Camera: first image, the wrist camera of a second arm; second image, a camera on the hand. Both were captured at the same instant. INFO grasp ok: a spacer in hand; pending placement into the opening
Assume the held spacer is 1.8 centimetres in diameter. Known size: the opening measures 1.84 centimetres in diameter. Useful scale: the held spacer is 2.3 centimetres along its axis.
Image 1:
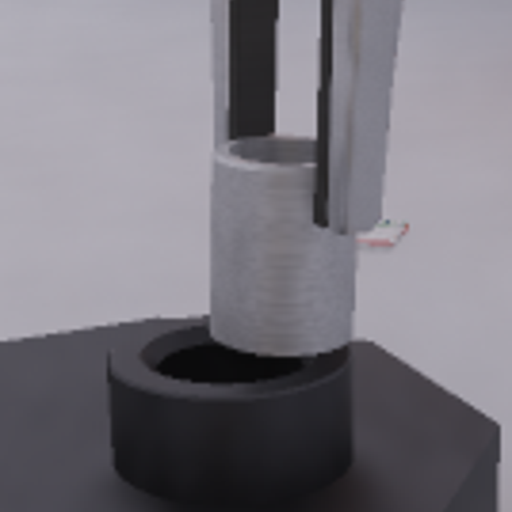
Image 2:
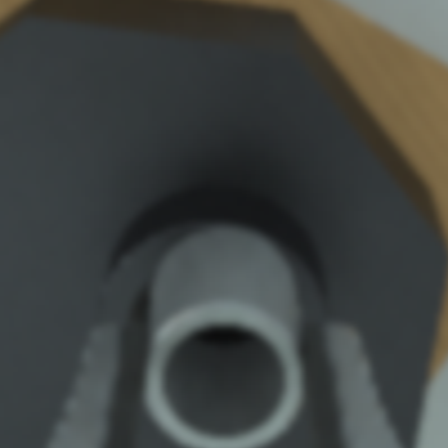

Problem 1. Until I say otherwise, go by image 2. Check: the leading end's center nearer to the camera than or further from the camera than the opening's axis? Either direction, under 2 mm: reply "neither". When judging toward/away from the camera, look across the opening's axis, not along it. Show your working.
Image 2: leading end at (224, 295), opening at (211, 335)
Image 1: leading end at (281, 330), opening at (228, 351)
Let g be the gap along the axis, d the offset away from image 2's camera, and s the offset to the right in image 2
s ≈ 1.1 mm
In image 2 it looks -5.1 mm out along the axis: 0.46 g + 0.89 d - 0.01 s = -5.1
In image 1 it looks 2.5 mm out along the axis: 0.94 g - 0.14 d - 0.31 s = 2.5
Solving: g = 2.0 mm, d = -6.8 mm
So: nearer
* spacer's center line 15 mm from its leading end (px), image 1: (284, 216)
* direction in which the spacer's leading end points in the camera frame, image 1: [0.01, 0.95, 0.32]
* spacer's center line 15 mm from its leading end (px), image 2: (224, 347)
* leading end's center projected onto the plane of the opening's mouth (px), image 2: (224, 288)
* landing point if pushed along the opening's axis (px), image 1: (281, 345)

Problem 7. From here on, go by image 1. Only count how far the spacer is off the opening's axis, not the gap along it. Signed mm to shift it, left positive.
6.6 mm

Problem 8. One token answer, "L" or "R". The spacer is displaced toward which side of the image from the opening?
R

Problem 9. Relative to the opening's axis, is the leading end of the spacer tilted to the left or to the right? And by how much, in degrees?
3° left
